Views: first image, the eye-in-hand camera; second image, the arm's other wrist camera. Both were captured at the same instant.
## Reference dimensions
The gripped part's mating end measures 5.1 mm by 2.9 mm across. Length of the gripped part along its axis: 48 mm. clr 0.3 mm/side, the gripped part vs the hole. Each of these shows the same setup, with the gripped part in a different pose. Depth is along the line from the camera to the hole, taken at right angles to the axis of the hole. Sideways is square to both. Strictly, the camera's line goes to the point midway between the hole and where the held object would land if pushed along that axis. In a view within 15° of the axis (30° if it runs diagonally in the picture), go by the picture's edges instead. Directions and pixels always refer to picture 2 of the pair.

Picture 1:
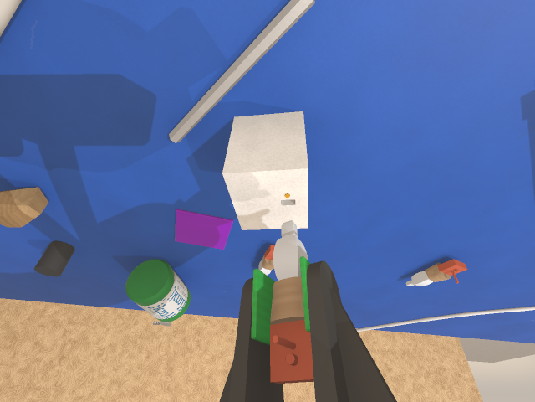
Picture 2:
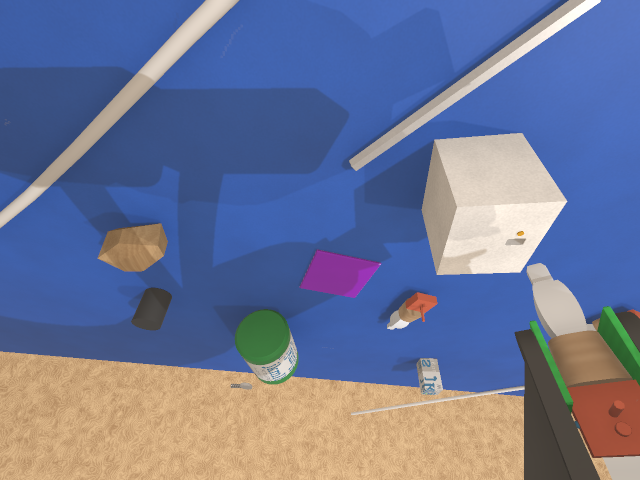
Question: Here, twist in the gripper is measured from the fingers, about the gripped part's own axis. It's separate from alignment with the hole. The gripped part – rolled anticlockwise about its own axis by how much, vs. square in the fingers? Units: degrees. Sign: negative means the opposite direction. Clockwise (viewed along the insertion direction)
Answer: 0
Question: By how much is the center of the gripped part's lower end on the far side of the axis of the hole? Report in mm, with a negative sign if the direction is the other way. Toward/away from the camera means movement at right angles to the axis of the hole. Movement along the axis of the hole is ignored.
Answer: -2.6
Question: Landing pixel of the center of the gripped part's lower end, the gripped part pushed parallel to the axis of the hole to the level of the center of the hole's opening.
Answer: (519, 236)
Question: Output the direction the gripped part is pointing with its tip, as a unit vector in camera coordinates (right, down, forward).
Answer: [-0.01, -0.78, 0.63]
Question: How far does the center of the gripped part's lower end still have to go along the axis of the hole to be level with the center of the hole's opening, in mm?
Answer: 12.0 mm

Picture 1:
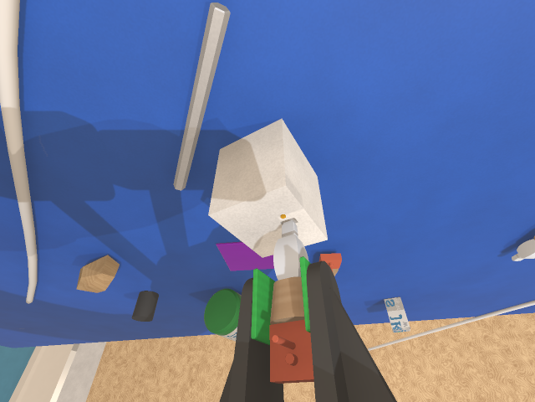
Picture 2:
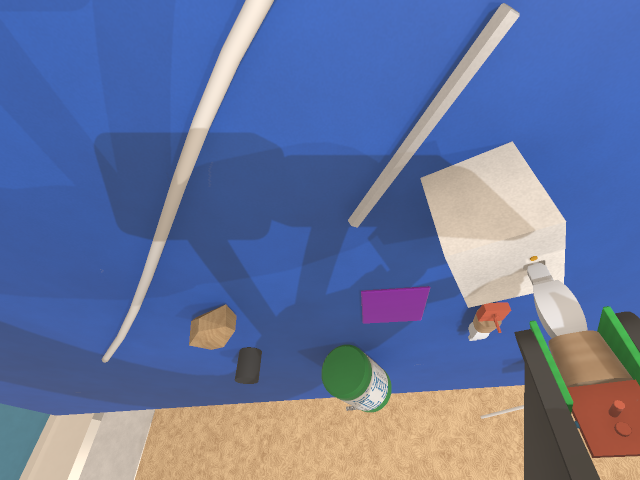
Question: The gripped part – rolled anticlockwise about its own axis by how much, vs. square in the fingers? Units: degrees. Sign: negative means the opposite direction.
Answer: 0
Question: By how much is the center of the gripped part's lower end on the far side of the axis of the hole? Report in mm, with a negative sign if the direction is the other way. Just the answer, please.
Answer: 0.0
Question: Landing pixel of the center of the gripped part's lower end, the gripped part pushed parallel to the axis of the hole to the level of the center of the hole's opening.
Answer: (534, 265)
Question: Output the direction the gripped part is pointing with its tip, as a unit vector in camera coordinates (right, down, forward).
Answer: [0.00, -0.77, 0.63]
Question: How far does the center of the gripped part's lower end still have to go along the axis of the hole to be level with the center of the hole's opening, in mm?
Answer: 0.2 mm
